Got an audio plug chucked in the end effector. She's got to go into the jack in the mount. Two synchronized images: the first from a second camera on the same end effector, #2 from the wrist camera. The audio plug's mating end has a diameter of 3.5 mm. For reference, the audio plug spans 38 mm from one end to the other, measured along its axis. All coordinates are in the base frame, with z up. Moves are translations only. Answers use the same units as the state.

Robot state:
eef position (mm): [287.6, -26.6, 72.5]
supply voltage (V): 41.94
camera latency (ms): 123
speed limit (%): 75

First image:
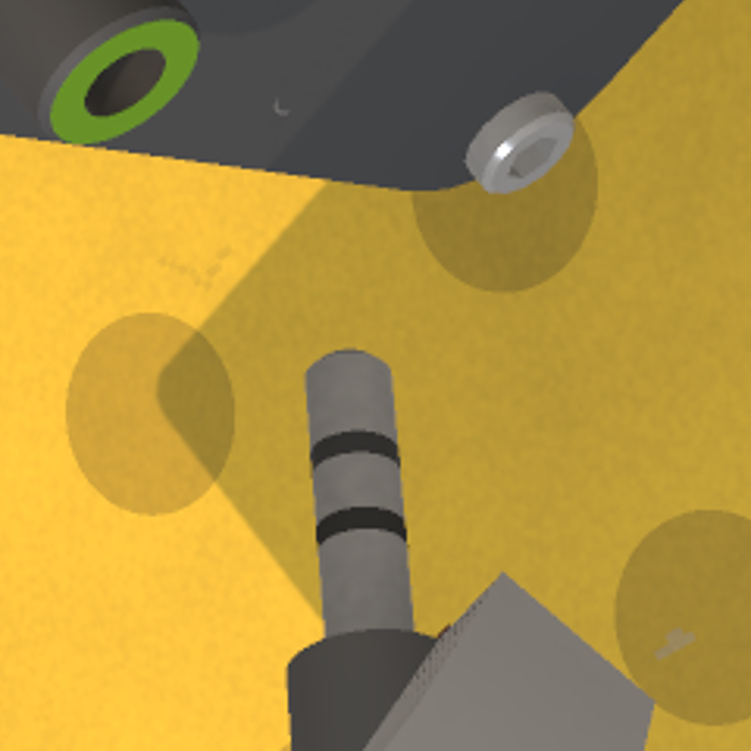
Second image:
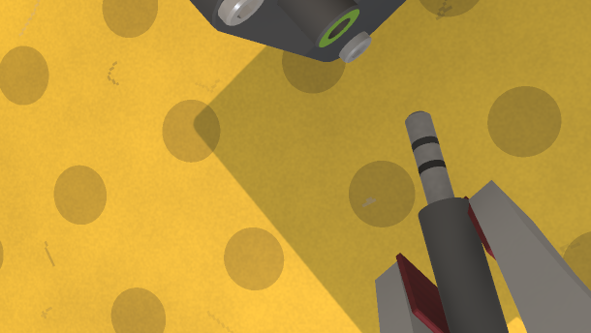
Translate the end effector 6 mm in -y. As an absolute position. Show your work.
Now at [287.6, -26.6, 72.5]
Move by [0.0, -6.0, 0.0]
x: 287.6 + 0.0 = 287.6
y: -26.6 - 6.0 = -32.6
z: 72.5 + 0.0 = 72.5
Answer: [287.6, -32.6, 72.5]
